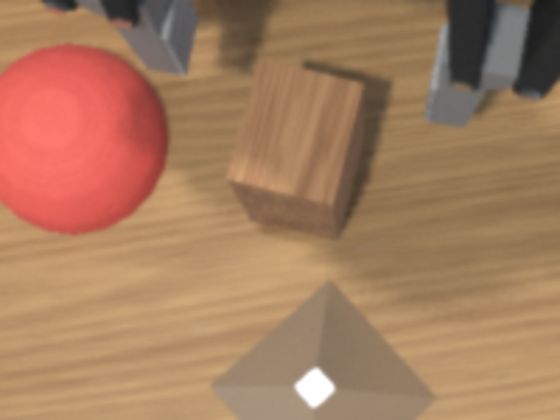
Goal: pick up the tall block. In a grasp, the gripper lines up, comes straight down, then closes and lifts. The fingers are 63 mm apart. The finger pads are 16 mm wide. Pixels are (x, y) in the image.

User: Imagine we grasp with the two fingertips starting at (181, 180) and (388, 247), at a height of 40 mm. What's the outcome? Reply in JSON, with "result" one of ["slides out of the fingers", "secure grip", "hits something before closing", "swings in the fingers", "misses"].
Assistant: {"result": "secure grip"}
